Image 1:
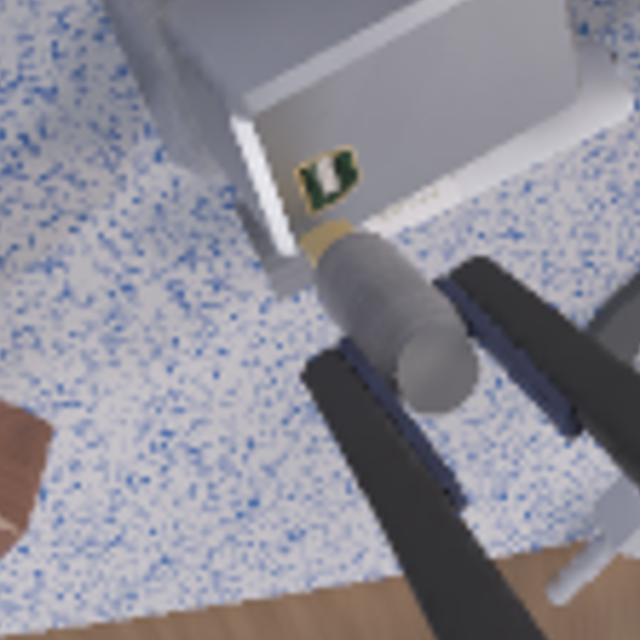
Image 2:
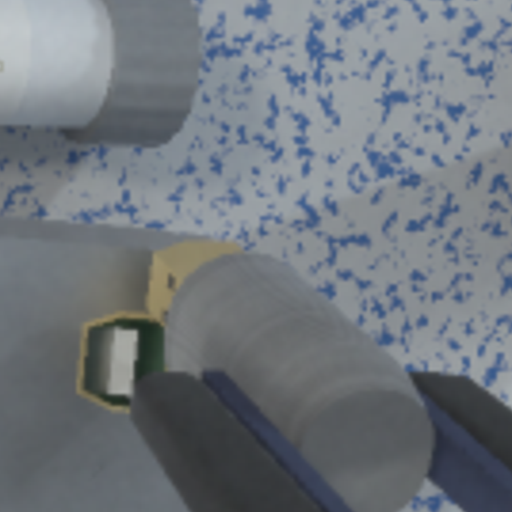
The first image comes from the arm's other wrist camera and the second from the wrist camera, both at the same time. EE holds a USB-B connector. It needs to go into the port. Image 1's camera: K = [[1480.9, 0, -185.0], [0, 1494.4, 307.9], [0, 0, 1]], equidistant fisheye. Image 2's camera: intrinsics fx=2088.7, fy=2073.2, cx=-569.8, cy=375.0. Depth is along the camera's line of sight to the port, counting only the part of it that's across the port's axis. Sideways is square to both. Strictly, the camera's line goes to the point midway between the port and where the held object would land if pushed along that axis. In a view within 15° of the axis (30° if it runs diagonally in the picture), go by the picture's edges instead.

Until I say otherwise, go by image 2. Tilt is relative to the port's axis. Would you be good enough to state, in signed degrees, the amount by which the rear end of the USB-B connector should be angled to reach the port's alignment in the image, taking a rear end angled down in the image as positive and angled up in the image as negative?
-21°
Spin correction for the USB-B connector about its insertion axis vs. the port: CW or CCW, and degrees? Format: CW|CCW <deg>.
CW 5
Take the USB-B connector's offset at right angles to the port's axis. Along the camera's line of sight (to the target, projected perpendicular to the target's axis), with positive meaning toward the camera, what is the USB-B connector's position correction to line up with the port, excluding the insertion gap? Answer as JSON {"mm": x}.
{"mm": 4.5}
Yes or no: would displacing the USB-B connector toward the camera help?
Yes
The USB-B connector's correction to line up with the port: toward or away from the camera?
Toward
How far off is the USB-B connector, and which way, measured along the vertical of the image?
8.1 mm toward the top
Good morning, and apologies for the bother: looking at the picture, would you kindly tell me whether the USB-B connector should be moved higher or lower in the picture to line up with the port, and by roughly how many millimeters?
Lower, by 8.1 mm
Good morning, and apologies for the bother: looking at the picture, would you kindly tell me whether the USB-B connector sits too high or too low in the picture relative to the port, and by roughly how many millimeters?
Too high, by 8.1 mm
